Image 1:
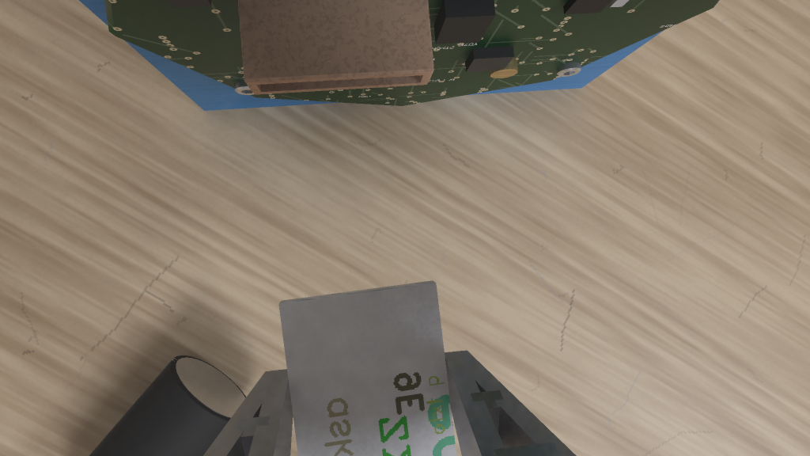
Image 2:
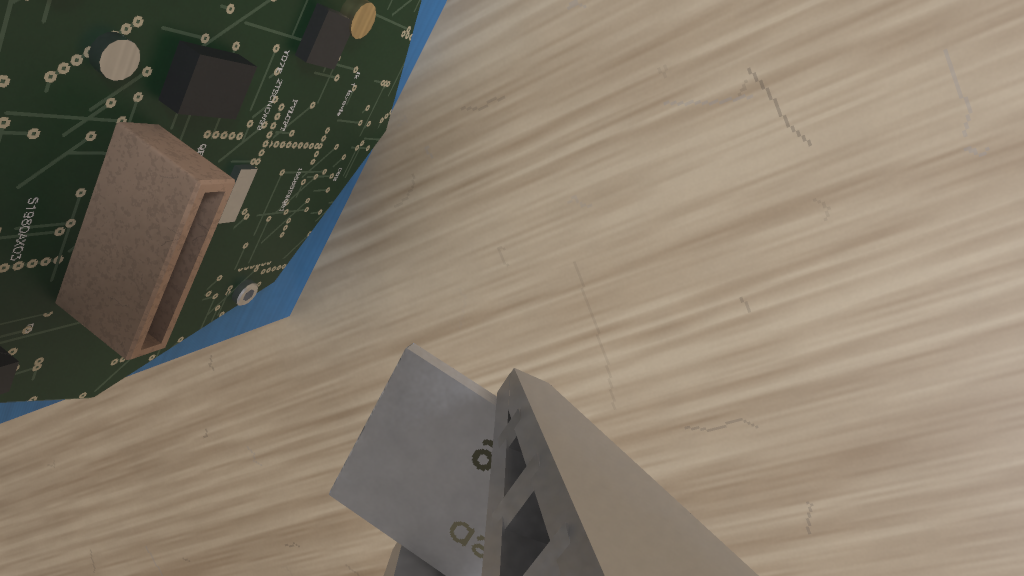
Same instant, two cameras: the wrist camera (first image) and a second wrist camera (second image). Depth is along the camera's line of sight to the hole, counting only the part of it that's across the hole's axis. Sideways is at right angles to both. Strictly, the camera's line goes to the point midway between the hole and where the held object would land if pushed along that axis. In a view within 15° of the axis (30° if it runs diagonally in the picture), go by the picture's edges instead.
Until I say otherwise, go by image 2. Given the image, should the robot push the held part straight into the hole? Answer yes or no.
No. Tilt the held part's tail end 3° down in the image, pivoting on its leading end. Shift the held part 0.5 mm away from the camera. Then slide it straight in.

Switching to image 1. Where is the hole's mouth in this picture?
[341, 83]

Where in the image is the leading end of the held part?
[358, 291]

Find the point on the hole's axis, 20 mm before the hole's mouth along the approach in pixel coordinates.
[351, 210]

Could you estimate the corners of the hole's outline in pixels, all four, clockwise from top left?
[256, 84], [423, 75], [420, 82], [261, 92]

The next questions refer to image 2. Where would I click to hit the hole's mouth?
[181, 273]

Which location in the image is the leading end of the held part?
[368, 420]

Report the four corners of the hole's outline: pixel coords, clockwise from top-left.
[204, 192], [225, 191], [161, 343], [140, 350]

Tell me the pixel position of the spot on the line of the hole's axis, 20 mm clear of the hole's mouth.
[296, 360]

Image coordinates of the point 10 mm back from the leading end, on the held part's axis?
[435, 465]

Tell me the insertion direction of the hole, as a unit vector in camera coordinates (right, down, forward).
[-0.81, -0.57, 0.14]

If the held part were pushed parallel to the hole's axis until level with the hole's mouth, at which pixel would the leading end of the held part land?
[177, 274]

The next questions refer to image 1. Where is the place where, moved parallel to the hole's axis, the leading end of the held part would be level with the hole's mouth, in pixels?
[341, 82]

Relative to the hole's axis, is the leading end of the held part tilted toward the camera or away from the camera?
Toward

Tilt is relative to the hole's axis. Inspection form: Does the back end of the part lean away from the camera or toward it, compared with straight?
The back end leans 3° away from the camera.
